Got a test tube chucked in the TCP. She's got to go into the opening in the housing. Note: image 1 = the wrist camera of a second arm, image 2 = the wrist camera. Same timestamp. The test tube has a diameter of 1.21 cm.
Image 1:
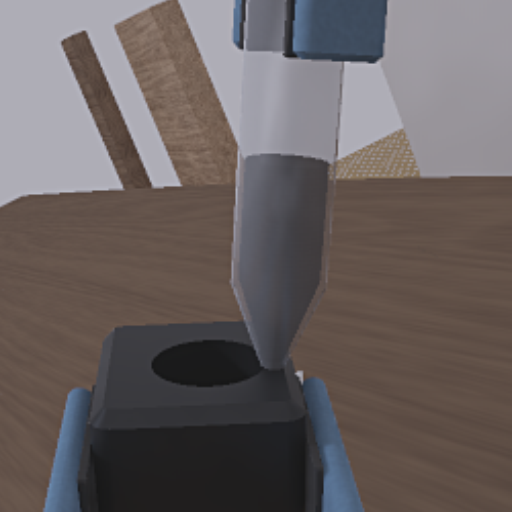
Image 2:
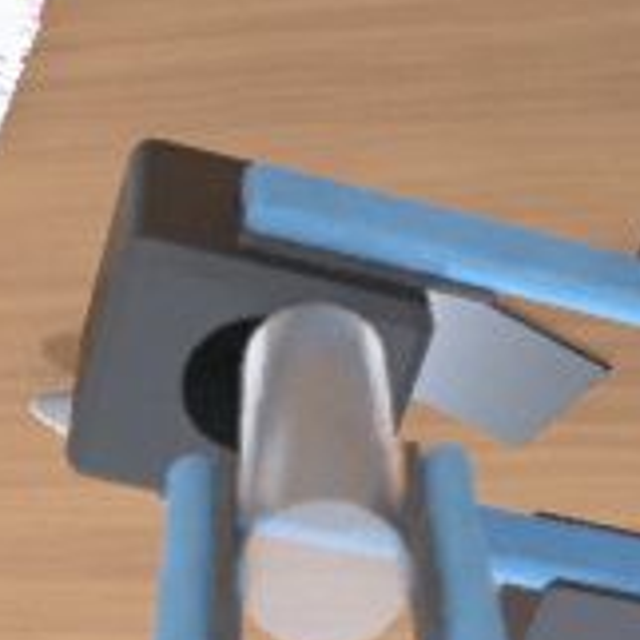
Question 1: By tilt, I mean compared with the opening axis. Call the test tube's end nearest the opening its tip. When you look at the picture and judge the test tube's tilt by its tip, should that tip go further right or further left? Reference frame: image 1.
The tip should go further right.
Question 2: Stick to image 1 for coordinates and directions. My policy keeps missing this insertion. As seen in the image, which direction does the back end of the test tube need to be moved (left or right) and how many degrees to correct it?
Left, 5 degrees
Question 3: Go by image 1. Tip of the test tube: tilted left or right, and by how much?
Left by 5°
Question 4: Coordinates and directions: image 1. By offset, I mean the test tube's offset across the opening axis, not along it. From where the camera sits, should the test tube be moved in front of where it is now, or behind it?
behind
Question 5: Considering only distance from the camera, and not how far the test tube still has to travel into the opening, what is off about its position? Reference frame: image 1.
It is too close to the camera
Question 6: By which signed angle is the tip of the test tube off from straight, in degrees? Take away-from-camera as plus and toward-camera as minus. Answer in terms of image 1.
-3°
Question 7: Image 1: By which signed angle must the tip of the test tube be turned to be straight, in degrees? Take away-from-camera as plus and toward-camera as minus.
+3°
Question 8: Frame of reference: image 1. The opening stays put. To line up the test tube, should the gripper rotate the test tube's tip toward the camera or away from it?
Rotate the tip 3° away from the camera.
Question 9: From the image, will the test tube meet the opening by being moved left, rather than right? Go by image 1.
Yes
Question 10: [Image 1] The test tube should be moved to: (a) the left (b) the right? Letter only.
a
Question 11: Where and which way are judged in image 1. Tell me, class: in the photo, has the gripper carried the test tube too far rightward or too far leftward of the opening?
It has carried it too far rightward.
